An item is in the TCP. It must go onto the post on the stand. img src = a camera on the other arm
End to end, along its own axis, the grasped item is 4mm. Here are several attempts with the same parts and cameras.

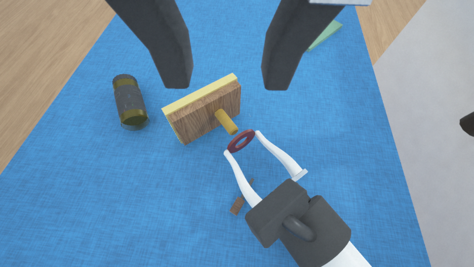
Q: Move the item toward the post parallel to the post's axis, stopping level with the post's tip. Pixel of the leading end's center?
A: (235, 133)

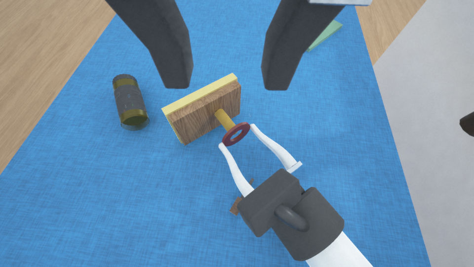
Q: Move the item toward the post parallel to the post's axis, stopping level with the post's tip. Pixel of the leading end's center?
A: (234, 132)

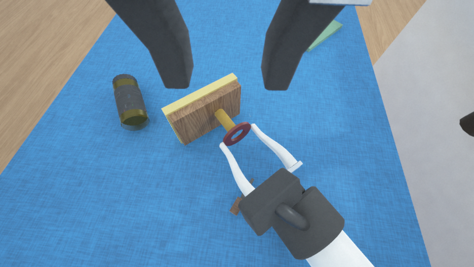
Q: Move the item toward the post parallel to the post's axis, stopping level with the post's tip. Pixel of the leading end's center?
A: (235, 132)

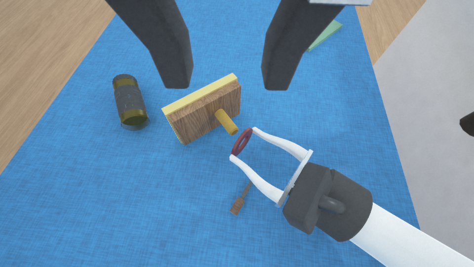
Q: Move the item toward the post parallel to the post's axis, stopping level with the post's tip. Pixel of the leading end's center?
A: (234, 133)

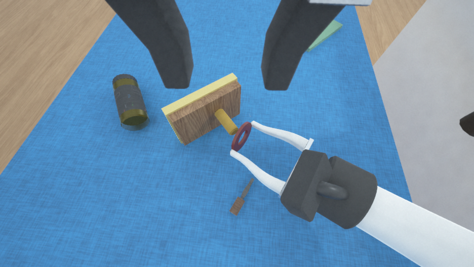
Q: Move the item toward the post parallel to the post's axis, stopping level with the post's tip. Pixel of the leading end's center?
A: (236, 131)

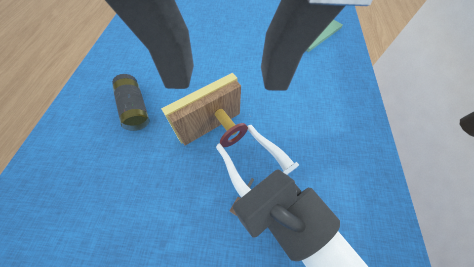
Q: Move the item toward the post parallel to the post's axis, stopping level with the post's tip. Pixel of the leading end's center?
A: (233, 134)

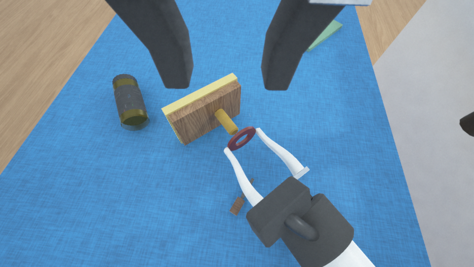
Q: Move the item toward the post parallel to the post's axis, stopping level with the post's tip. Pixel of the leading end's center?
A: (235, 131)
